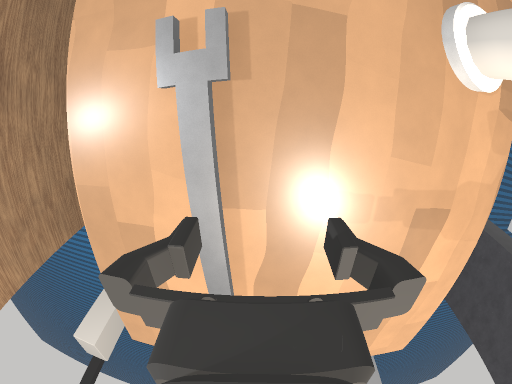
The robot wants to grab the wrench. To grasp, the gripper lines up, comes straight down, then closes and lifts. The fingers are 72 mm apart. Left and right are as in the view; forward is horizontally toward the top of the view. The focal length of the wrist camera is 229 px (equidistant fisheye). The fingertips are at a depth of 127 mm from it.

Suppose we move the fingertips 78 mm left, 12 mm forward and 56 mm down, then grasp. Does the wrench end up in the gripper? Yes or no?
No

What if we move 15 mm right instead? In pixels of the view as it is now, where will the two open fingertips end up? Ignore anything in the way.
[225, 233] and [349, 232]

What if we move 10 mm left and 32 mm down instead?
[197, 207] and [300, 208]

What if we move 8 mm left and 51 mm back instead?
[199, 292] and [302, 294]

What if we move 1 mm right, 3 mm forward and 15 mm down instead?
[207, 215] and [322, 216]

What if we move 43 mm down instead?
[214, 201] and [312, 202]
